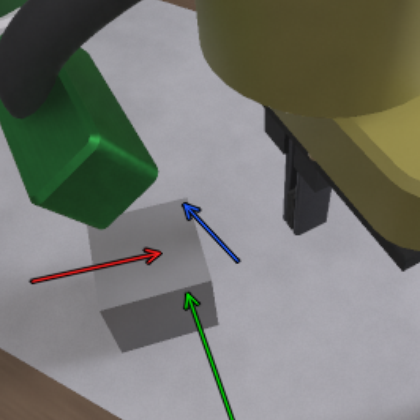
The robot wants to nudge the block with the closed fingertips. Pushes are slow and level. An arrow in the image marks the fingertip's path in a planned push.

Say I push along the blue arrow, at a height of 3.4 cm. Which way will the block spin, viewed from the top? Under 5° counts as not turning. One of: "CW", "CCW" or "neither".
CCW
